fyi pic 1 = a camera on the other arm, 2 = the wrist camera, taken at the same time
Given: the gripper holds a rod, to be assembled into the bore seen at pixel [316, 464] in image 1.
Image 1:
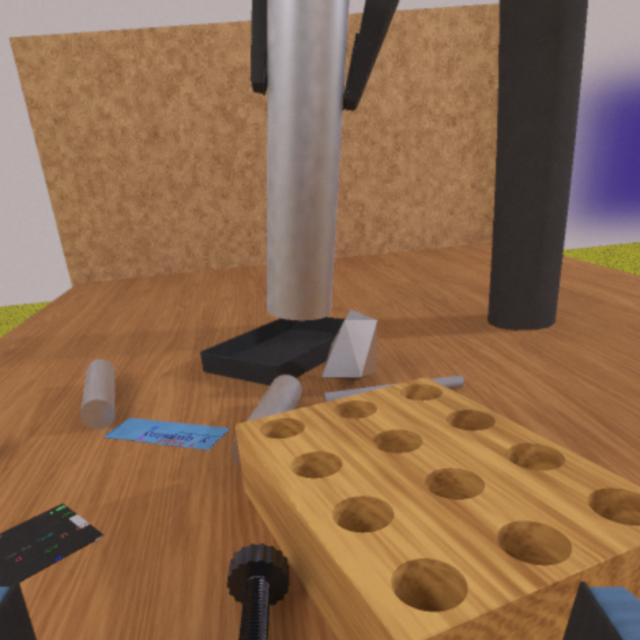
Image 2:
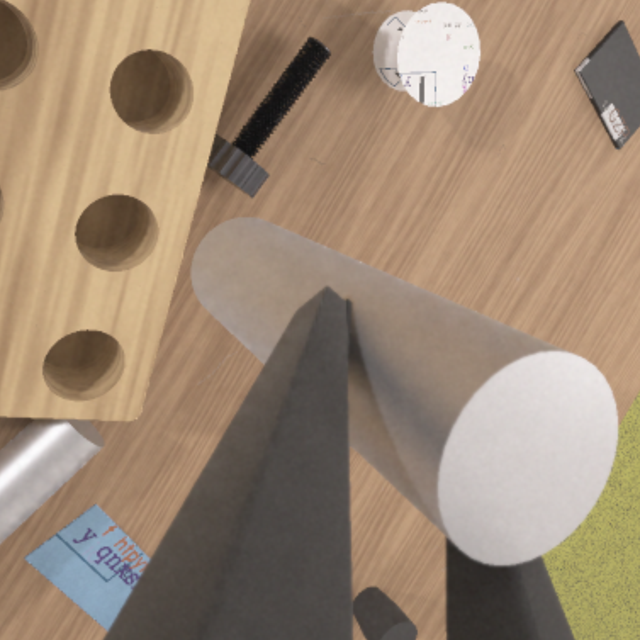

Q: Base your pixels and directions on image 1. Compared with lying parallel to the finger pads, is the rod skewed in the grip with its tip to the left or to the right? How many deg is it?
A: right, 8 degrees
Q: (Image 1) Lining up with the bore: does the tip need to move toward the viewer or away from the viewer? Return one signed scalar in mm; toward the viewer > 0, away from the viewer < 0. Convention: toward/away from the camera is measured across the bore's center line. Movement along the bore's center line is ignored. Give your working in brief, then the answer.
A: Image 1: tip at [299, 310], bore at [316, 464]
Image 2: tip at [245, 270], bore at [117, 233]
Let g be the gap along the axis, d the offset away from image 1's camera, and s the offset to the right in image 1
s ≈ -2.5 mm
In image 1 it looks 64.7 mm out along the axis: 0.86 g + 0.51 d = 64.7
In image 2 it looks 18.0 mm across the axis (right is positive): -0.95 d - 0.31 s = 18.0
Solving: g = 86.0 mm, d = -18.1 mm
So: -18.1
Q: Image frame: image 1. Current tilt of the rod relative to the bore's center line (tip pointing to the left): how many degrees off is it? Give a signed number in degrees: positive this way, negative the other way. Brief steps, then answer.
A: Tip at [299, 310]
50 mm back along its center line: [302, 181]
If it were straight, that would be at [288, 181]
The difference has a component of 14.3 px to the right
At about 2.64 px/mm, that's 14.3 / 2.64 = 5.4 mm
Its rear end leans asin(5.4 / 50) = 6° that way, so its tip points to the left
So: 6
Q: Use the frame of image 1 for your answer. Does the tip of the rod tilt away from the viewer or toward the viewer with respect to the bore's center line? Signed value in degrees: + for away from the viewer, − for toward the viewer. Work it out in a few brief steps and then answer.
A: If it were straight, the rod would be seen about 76° from end-on
It's seen about 73° from end-on
Its rear end leans 76 - 73 = 3° toward the viewer, so its tip points away from the viewer
So: 3
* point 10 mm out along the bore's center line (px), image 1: [315, 447]
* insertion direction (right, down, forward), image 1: [0.08, 0.91, 0.41]
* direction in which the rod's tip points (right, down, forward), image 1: [-0.03, 0.89, 0.46]
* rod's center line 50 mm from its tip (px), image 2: [325, 323]
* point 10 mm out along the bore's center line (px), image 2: [124, 241]
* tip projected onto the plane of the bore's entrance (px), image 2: [156, 194]
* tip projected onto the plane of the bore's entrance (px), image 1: [313, 483]
